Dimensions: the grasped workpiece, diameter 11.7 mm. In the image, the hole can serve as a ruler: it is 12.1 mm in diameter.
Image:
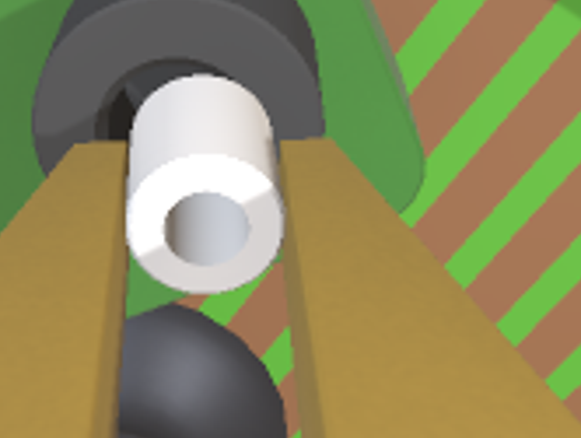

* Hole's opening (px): (177, 134)
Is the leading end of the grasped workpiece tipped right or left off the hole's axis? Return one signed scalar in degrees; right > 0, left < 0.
-4
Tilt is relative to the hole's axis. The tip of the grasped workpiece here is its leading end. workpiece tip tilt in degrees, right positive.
-4
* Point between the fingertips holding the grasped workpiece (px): (204, 178)
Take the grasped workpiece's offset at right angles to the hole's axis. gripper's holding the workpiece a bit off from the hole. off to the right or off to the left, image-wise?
to the right
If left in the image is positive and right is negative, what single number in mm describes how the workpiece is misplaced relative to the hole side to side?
-2.1 mm
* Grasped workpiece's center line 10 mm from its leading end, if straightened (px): (196, 199)
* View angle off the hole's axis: 26°
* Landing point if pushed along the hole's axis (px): (202, 132)
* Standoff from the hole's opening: 1.5 mm
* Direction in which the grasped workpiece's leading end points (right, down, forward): [-0.04, -0.48, 0.87]
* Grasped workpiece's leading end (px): (201, 140)
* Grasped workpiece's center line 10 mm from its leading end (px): (204, 199)
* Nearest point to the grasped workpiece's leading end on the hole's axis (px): (176, 143)
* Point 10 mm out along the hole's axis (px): (169, 191)
